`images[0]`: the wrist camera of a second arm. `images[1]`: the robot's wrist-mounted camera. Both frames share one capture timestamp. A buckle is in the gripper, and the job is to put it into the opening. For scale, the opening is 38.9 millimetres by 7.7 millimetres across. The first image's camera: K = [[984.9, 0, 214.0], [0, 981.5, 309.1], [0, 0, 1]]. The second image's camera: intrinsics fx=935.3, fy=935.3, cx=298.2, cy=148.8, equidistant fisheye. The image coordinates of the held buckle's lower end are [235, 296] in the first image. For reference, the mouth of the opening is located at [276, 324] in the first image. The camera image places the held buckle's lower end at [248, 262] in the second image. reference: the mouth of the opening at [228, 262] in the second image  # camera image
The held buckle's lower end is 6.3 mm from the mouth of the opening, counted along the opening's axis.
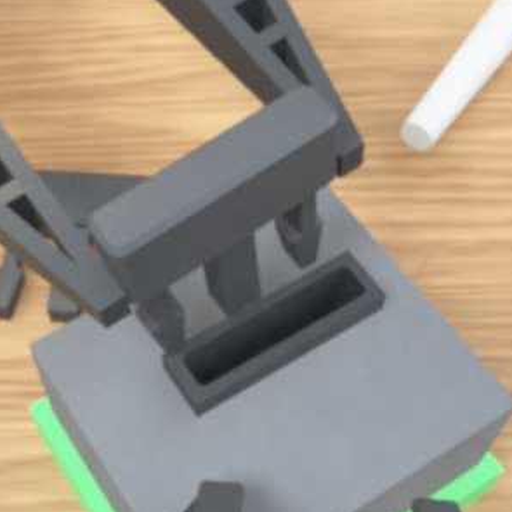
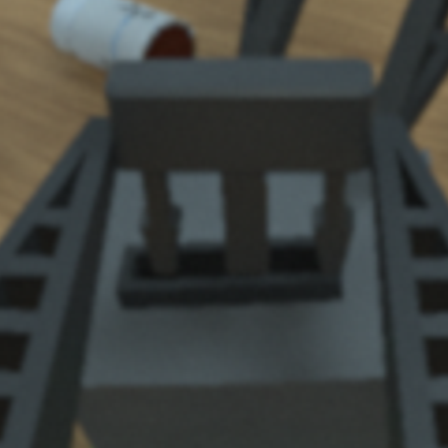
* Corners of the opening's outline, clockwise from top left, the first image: [179, 357], [345, 264], [368, 291], [201, 388]
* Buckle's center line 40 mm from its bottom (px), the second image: [239, 85]
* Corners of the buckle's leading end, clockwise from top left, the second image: [158, 249], [341, 249], [342, 275], [155, 275]
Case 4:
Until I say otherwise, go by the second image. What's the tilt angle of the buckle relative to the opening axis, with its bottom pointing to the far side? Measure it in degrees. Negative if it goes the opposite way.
2
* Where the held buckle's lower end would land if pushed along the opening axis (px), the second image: [253, 285]
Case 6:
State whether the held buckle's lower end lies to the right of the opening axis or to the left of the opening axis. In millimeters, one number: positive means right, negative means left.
3.8
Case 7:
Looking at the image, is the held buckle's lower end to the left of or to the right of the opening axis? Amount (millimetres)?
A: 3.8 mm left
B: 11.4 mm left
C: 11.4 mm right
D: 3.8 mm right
D
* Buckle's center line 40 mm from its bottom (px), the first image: [215, 173]
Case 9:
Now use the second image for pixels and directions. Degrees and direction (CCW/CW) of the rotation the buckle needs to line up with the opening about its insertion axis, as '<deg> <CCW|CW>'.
2 CW
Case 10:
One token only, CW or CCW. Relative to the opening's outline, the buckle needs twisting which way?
CW
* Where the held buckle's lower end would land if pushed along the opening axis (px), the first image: [234, 312]
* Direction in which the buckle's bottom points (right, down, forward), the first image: [0.09, 0.45, 0.89]
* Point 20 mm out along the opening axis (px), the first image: [282, 268]
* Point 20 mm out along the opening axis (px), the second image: [211, 185]
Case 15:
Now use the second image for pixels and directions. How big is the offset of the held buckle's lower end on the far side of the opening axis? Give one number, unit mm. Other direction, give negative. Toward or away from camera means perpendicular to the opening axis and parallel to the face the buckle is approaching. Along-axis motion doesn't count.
-7.5
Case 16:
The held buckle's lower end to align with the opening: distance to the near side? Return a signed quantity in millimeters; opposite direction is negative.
-7.5
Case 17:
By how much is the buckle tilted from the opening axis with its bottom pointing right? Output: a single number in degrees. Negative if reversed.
-6
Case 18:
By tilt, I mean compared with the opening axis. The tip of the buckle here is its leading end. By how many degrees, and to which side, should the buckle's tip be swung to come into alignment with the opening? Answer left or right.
6 degrees, right
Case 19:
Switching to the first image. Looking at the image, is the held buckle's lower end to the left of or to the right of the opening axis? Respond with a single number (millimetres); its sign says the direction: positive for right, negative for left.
-8.2
